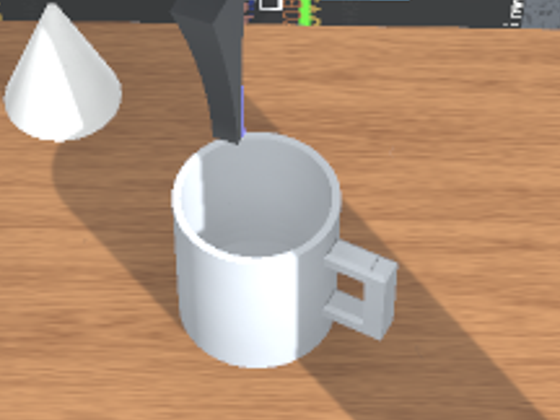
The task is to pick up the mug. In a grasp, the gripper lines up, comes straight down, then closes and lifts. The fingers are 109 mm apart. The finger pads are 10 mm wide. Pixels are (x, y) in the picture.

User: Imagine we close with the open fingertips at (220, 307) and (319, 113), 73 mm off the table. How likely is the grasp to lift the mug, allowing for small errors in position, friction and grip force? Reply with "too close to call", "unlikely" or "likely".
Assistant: too close to call
